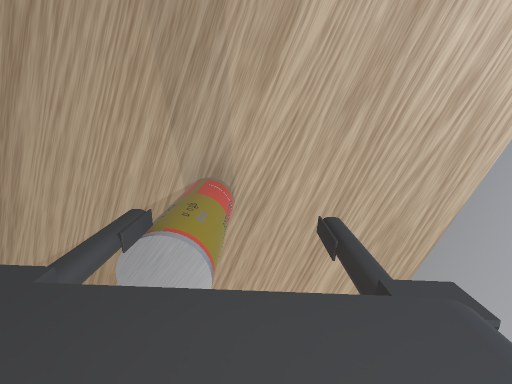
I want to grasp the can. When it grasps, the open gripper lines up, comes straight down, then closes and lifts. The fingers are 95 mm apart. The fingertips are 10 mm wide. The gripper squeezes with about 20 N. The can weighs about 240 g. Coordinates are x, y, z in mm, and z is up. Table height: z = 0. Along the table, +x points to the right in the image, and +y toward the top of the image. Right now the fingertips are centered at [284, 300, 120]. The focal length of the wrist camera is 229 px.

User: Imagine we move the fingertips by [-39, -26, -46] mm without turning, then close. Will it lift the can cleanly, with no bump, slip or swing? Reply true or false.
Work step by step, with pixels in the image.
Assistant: Open fingertips: [132, 224] and [251, 228]
Their height above the table: 74 mm
Way in: clear.
The fingers overlap it by 60 mm from their tips.
Width at the pads: 52 mm
Once gripped, the pads press on it head-on.
Weight: about 240 g
Center of mass: [195, 226], 3 mm horizontally from the middle of where it's gripped
The pads can hold that.
Answer: true

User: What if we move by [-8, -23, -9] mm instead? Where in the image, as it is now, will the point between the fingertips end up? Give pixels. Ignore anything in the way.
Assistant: [225, 247]

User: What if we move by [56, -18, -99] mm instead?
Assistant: [299, 197]

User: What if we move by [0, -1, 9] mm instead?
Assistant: [233, 228]

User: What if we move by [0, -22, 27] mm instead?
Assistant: [231, 283]
